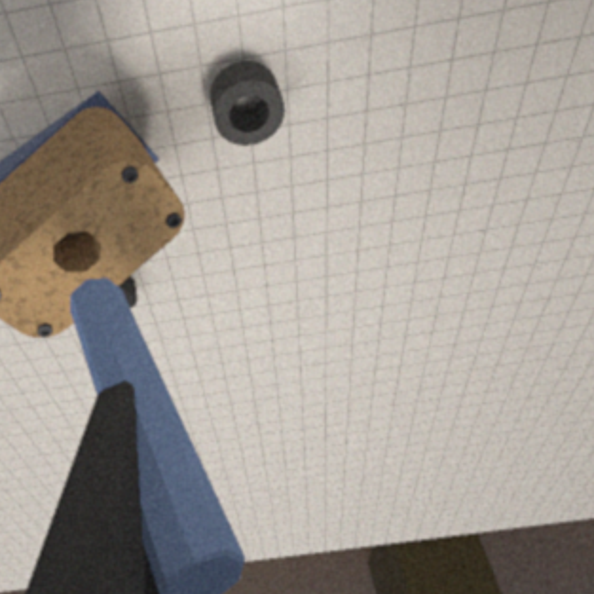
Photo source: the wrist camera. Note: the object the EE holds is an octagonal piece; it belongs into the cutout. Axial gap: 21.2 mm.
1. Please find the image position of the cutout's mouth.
[77, 252]

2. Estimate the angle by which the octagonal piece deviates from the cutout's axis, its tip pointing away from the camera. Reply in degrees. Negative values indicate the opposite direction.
+1

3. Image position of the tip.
[95, 298]

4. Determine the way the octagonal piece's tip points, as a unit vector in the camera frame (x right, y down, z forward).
[-0.35, -0.52, 0.78]

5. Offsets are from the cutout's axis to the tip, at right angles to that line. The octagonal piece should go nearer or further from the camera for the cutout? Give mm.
Nearer, 1.5 mm.

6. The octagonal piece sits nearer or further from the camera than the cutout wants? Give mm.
Further, 1.5 mm.

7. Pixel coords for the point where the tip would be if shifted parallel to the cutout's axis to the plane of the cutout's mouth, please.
[81, 256]

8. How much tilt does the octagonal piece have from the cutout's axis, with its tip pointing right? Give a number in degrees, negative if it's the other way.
-2

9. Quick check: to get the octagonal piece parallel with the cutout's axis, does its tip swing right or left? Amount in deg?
Right, 2°

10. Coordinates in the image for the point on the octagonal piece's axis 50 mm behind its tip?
[153, 448]

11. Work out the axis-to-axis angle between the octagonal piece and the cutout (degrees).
2°
